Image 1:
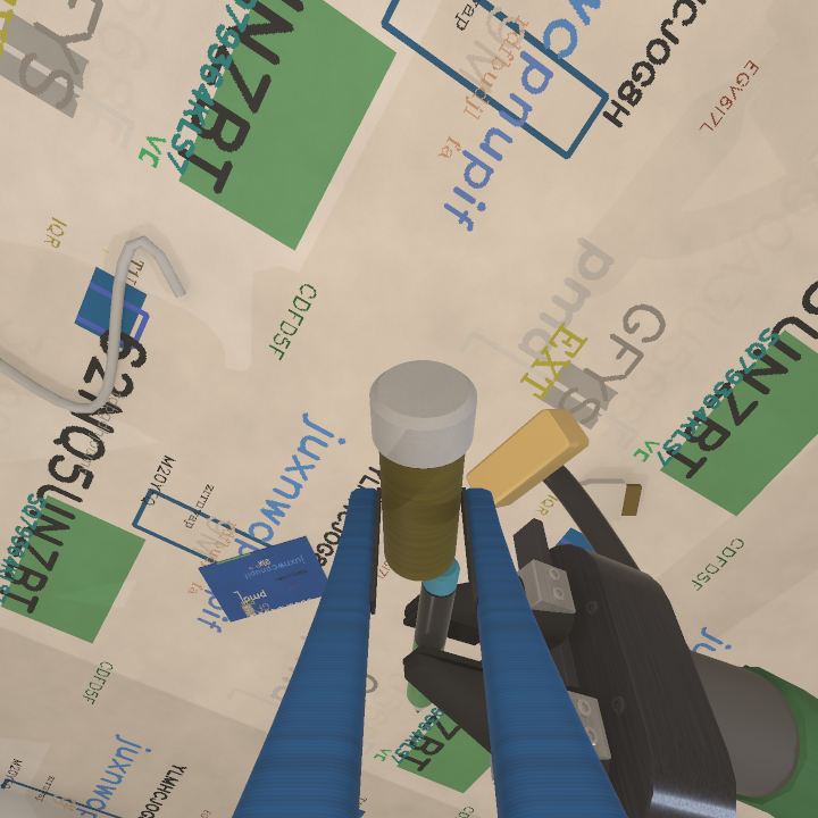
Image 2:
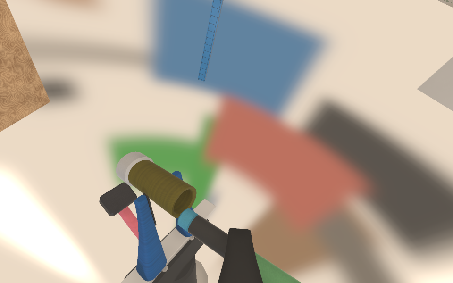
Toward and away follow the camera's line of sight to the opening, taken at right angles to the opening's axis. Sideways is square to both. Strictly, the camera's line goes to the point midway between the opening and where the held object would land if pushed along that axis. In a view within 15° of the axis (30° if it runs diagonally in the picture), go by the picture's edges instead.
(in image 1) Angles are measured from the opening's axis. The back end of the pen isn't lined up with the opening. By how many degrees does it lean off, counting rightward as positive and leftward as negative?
-3.9°
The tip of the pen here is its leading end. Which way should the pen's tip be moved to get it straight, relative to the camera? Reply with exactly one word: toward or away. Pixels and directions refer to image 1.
toward
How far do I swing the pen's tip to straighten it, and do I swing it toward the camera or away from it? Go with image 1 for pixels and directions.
6.7°, toward the camera
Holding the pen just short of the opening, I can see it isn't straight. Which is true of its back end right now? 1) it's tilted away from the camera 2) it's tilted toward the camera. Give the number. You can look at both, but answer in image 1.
2
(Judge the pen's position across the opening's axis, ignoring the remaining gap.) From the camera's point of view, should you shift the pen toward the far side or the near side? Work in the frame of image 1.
The far side
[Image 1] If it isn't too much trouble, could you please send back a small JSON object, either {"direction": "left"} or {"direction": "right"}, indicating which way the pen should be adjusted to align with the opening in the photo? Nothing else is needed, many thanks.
{"direction": "left"}
